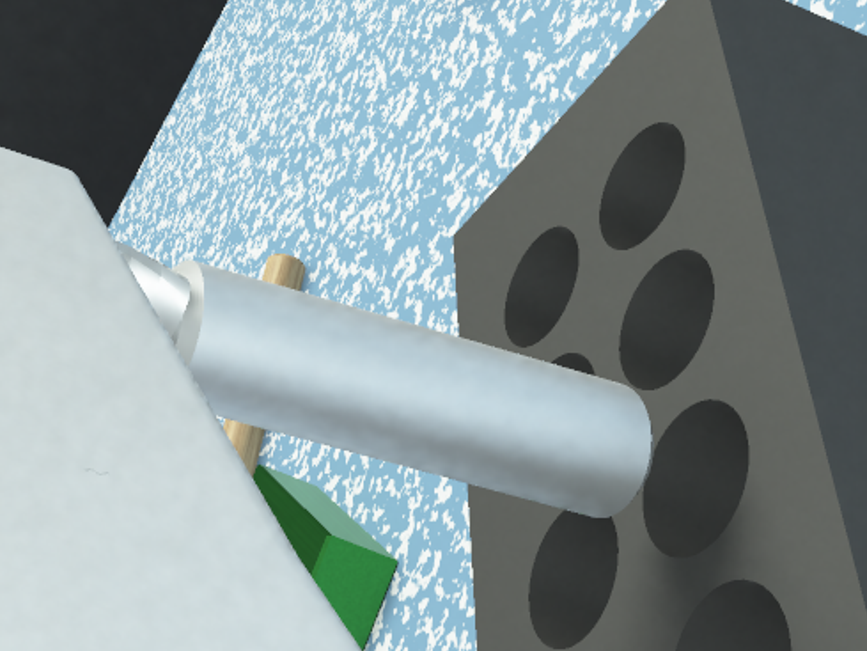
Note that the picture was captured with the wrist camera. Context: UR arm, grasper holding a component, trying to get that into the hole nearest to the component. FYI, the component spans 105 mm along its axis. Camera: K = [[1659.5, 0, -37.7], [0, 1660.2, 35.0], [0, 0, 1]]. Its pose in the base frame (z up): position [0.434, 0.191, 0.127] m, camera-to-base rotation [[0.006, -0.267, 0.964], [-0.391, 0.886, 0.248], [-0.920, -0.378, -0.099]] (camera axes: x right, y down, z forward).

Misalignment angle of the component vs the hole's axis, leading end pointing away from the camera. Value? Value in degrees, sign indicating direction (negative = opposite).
5
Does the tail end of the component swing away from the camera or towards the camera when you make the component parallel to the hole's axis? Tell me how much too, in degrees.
5° away
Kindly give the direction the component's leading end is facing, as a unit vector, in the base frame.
[0.12, -0.06, -0.99]
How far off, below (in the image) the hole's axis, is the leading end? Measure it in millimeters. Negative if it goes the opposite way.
0.5
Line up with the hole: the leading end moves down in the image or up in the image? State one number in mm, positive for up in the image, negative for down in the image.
0.5
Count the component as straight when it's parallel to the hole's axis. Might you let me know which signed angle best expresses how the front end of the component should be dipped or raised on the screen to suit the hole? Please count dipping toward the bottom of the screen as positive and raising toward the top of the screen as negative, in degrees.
+6°
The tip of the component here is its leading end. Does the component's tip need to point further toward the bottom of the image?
Yes
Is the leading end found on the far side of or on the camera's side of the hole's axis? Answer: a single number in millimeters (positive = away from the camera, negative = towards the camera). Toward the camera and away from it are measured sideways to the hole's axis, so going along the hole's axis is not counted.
-1.1
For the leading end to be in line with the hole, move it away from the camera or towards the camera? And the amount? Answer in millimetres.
1.1 mm away
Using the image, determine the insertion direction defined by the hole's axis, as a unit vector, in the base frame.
[0.00, 0.00, -1.00]
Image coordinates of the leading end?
(618, 453)
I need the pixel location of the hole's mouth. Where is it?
(693, 477)
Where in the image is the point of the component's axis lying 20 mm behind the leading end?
(430, 400)
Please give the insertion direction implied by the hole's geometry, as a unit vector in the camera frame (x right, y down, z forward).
[0.92, 0.38, 0.10]
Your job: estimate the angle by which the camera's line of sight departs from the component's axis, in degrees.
55
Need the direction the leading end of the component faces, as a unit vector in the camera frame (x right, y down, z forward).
[0.94, 0.29, 0.20]
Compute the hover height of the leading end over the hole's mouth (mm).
8.6
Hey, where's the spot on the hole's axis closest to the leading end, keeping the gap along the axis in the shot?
(614, 445)
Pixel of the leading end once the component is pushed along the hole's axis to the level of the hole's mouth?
(698, 485)
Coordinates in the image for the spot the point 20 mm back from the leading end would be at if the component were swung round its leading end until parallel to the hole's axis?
(428, 376)
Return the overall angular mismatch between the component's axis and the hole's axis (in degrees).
8
